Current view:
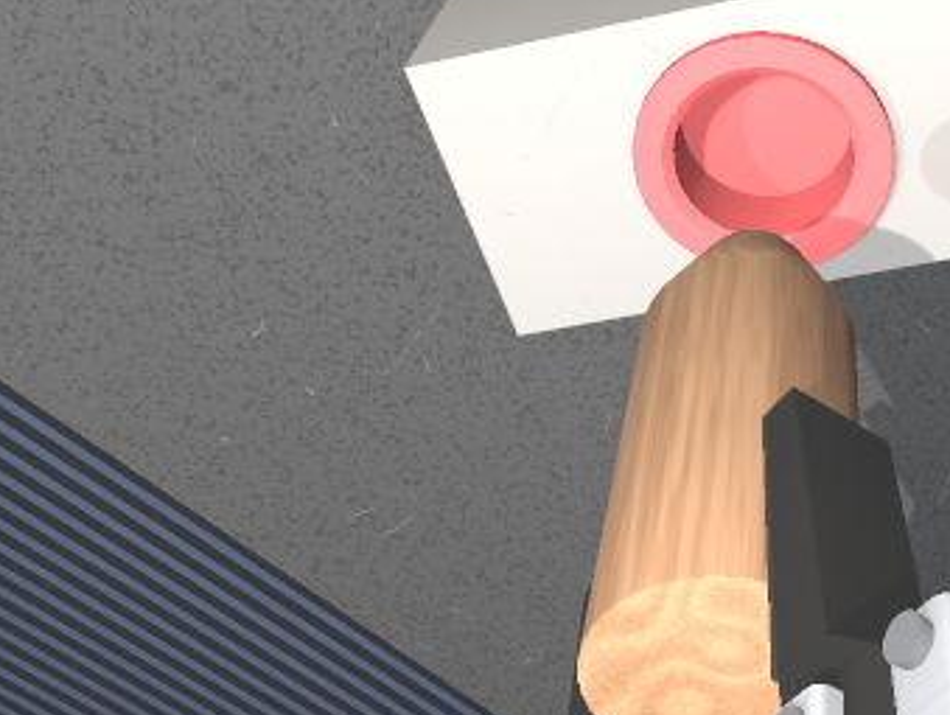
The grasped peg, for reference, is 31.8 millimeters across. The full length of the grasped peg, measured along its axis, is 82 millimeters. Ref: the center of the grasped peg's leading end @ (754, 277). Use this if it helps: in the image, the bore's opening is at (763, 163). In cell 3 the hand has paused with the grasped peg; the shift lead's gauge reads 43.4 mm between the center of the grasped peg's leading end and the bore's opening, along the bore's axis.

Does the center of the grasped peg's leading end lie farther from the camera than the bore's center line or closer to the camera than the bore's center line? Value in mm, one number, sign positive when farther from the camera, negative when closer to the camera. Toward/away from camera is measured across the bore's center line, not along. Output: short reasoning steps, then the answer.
Tip at (754, 277), bore at (763, 163)
Gap along the axis ≈ 43.4 mm
Pushed straight in, it lands at (764, 153)
Its miss has a component of 10.7 px closer to the camera
Scale that way ≈ 4.83 px/mm
Offset = 10.7 / 4.83 = 2.2 mm
=> -2.2
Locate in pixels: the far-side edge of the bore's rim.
(757, 242)
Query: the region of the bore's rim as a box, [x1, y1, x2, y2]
[672, 78, 854, 242]
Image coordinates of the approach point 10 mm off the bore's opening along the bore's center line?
(761, 189)
